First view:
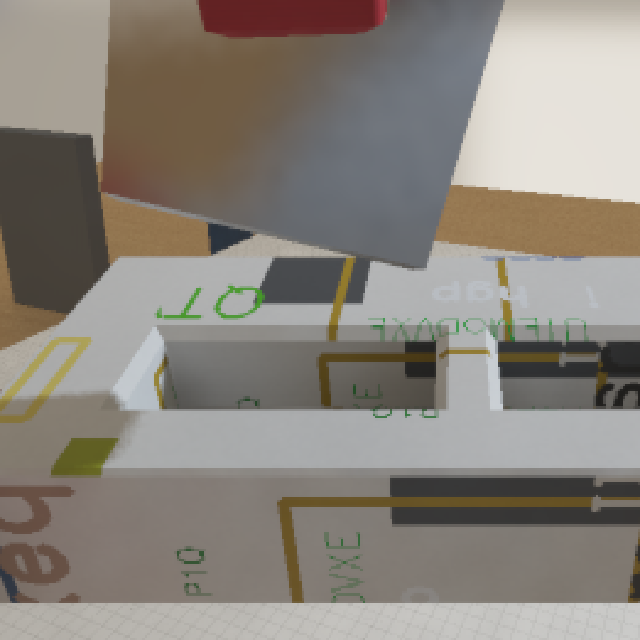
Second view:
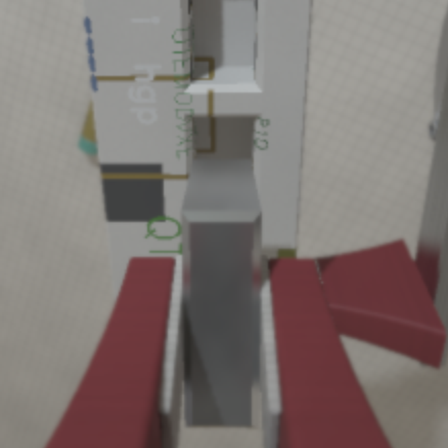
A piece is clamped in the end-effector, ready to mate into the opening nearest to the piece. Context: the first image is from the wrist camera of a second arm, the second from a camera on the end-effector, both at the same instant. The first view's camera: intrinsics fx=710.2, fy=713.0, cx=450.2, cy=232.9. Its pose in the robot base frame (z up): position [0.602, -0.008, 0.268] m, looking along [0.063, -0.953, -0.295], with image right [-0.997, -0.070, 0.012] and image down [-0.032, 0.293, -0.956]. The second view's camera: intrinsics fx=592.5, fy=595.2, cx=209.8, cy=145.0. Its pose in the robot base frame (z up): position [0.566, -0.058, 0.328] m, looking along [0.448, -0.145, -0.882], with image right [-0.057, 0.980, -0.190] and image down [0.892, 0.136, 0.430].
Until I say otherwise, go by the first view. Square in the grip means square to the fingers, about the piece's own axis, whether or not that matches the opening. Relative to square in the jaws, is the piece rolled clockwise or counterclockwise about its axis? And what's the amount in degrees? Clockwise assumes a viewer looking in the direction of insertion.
0 deg

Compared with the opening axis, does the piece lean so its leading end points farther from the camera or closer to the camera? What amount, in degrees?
Farther, 5 deg
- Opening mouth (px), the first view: (288, 363)
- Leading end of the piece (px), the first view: (277, 218)
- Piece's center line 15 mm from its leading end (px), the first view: (307, 53)
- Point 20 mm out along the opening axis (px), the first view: (265, 173)
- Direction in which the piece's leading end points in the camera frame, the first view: [-0.26, 0.86, 0.44]
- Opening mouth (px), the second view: (223, 192)
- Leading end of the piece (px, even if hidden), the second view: (222, 241)
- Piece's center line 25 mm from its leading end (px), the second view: (221, 316)
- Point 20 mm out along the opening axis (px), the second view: (222, 260)
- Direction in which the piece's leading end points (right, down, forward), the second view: [0.02, -0.20, 0.98]
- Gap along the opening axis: 15.7 mm
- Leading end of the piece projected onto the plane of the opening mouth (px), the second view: (222, 190)
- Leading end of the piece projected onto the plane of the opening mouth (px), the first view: (294, 363)

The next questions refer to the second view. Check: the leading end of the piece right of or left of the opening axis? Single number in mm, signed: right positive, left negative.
-0.1

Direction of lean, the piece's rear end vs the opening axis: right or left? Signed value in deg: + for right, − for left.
0
